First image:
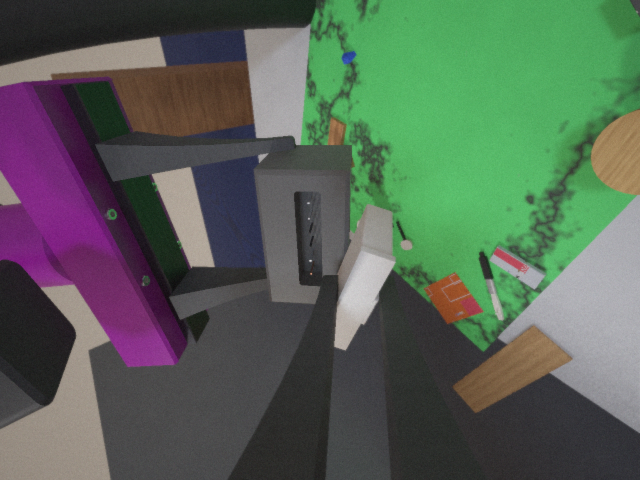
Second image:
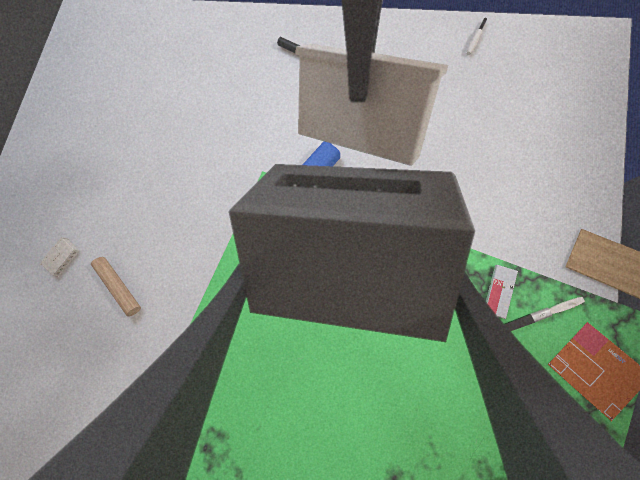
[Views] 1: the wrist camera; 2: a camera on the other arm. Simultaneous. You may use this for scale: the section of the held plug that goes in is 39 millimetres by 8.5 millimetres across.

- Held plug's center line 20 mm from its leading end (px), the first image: (353, 294)
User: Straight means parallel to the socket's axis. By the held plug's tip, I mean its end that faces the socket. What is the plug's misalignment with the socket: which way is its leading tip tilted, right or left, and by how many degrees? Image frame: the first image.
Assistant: Right, 4 degrees
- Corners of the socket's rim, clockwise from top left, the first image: (293, 191), (320, 191), (322, 286), (299, 285)
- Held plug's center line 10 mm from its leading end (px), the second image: (360, 112)
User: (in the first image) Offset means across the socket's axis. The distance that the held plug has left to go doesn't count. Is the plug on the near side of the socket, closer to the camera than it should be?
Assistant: Yes
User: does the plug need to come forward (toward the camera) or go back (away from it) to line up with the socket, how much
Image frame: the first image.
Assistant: back, 1.8 mm
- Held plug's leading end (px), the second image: (356, 144)
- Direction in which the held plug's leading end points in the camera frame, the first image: [0.18, -0.57, 0.80]
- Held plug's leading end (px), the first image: (359, 252)
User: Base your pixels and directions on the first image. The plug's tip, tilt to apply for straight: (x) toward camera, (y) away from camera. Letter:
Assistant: y
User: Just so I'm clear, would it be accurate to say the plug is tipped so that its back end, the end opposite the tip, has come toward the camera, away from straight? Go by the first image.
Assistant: No
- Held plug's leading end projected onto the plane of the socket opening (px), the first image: (359, 244)
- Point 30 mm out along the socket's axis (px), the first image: (295, 295)
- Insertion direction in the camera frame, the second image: [0.04, 0.85, 0.53]
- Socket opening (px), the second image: (346, 183)
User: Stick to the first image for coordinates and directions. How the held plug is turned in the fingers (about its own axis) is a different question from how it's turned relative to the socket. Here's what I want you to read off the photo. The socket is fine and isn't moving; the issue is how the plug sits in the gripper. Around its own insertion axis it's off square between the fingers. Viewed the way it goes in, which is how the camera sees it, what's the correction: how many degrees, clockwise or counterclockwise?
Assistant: 19 degrees counterclockwise
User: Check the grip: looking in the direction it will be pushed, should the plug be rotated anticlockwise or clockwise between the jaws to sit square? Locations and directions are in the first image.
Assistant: It should be rotated anticlockwise between the jaws.
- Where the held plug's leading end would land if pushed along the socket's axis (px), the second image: (355, 161)
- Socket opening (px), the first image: (309, 242)
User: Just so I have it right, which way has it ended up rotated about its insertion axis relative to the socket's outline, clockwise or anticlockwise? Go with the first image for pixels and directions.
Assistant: Clockwise
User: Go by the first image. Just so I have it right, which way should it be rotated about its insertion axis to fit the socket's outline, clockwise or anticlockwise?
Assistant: Anticlockwise
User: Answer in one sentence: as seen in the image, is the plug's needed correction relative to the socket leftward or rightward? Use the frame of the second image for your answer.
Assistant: Its needed correction is leftward.
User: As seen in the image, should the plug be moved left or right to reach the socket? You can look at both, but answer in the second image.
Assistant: Left
